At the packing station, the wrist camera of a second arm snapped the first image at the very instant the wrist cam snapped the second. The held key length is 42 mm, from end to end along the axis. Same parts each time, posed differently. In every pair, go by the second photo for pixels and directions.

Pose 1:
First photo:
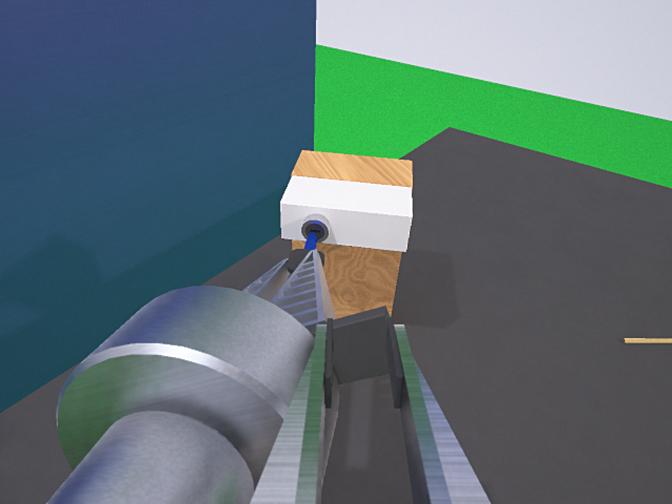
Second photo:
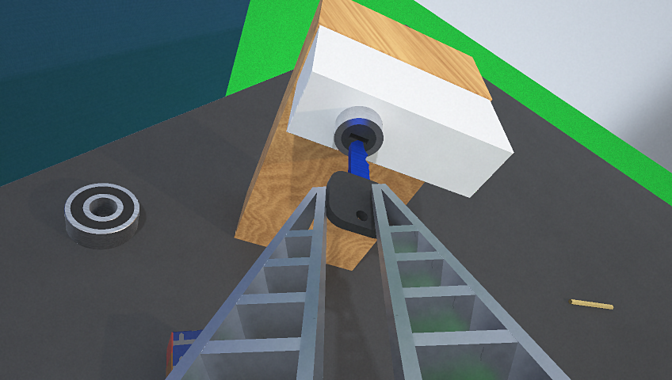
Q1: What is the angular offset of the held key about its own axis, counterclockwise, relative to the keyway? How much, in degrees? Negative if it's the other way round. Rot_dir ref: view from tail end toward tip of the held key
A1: 0
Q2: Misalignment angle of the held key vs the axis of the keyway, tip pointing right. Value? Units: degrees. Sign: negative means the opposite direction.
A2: 0
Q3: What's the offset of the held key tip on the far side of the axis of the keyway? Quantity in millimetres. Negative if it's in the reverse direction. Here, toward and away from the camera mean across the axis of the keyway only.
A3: 0.0
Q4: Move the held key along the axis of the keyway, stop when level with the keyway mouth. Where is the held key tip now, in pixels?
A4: (358,139)

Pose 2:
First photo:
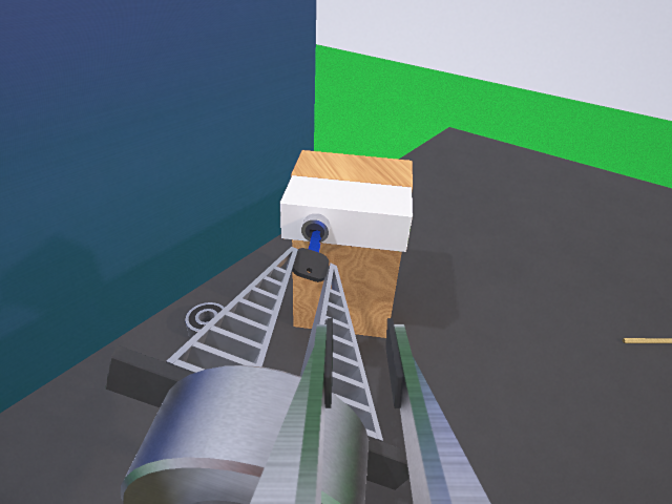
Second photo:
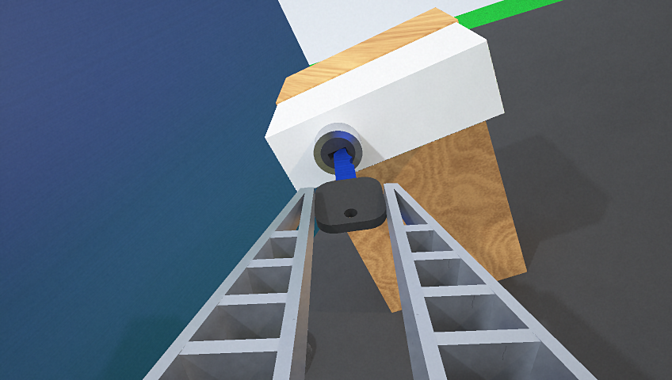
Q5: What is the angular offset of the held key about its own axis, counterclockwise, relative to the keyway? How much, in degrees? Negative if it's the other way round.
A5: -17
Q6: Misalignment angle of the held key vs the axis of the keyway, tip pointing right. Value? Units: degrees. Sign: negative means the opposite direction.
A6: -3
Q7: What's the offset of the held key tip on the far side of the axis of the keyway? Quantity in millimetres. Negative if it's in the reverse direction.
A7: -1.2
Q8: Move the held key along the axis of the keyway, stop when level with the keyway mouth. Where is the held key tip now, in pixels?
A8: (343,150)
